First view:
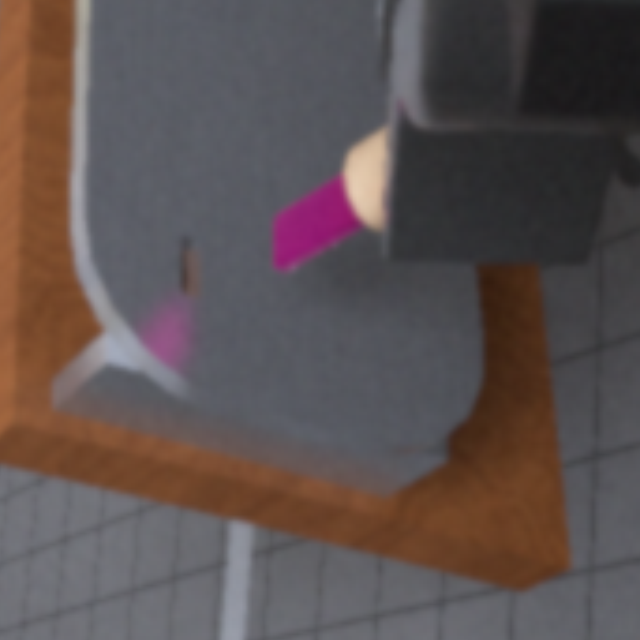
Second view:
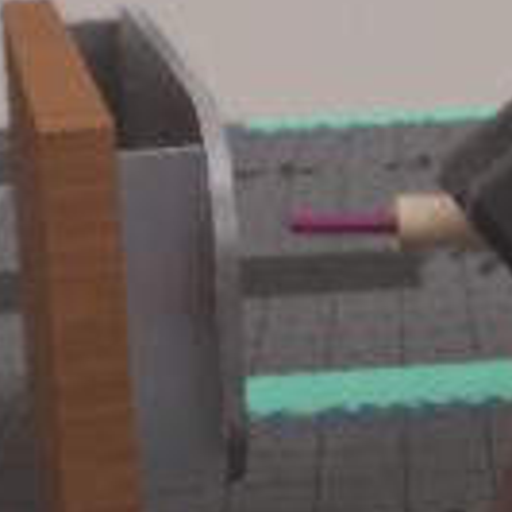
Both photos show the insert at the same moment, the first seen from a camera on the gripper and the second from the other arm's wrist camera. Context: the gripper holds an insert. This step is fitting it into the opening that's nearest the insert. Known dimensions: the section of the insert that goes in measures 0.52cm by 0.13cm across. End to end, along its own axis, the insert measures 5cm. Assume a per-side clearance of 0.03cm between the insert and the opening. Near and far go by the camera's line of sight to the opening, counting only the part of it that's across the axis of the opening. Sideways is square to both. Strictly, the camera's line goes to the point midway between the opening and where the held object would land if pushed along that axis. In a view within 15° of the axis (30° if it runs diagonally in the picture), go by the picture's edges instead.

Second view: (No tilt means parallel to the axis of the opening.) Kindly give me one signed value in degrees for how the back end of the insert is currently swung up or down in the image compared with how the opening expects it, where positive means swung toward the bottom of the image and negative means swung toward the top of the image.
+5.3°
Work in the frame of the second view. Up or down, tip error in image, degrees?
Up 5.3°
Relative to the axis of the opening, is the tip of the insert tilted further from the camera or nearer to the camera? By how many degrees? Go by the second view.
2.6° further
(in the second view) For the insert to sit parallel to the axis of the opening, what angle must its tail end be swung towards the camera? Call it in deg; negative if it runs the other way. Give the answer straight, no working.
-2.6
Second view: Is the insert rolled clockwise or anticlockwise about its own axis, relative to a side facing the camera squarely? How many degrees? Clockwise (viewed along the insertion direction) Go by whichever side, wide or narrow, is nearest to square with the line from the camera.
Hard to tell from this view: probably between 14.0° clockwise and 23.0° anticlockwise. A closer look or another angle would help.
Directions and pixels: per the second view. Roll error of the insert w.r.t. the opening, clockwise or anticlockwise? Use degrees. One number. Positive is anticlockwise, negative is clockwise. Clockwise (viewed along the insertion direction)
-0.3
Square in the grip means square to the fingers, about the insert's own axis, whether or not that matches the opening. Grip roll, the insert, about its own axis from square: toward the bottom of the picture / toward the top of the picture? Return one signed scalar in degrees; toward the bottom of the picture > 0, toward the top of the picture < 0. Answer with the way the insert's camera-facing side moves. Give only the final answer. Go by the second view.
0.0
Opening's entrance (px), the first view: (191, 266)
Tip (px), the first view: (279, 244)
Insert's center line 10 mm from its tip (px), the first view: (361, 194)
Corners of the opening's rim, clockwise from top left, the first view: (181, 234), (200, 240), (201, 299), (182, 293)
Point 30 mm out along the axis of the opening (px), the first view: (416, 75)
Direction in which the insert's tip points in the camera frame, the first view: [-0.64, 0.19, 0.74]
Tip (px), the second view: (289, 224)
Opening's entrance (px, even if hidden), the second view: (221, 192)
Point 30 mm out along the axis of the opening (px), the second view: (494, 166)
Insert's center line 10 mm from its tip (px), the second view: (381, 223)
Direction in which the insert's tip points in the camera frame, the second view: [-0.97, -0.02, -0.24]
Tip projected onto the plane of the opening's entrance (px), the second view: (224, 231)
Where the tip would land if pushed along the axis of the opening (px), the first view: (232, 283)
